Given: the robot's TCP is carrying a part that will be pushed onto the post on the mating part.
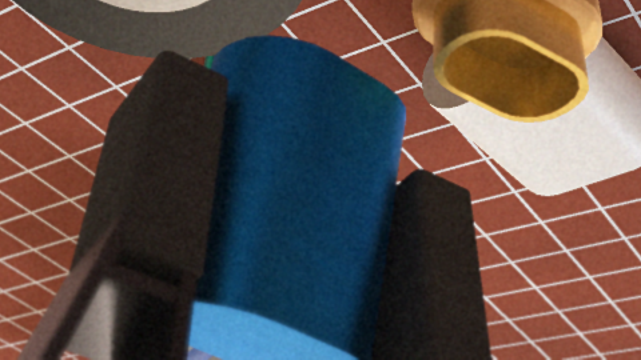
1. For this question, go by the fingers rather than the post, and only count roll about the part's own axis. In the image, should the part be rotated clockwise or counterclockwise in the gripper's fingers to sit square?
counterclockwise
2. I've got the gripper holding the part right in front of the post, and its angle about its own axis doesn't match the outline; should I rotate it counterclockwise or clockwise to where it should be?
Rotate it 8° counterclockwise.
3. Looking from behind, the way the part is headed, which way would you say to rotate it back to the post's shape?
Counterclockwise.
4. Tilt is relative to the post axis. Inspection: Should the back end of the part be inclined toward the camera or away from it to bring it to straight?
The back end should be inclined 8° toward the camera.
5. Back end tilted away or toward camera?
away
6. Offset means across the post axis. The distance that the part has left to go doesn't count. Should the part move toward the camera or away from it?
toward
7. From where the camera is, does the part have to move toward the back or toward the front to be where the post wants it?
front
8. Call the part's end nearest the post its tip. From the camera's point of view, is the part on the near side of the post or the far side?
The far side.
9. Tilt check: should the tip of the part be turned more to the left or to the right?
left
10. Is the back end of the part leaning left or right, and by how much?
Left, 6°
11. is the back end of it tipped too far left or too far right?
left
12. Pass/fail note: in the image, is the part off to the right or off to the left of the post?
Off to the left
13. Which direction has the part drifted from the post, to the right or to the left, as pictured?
It has drifted to the left.
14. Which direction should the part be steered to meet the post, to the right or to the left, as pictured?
It should be steered to the right.
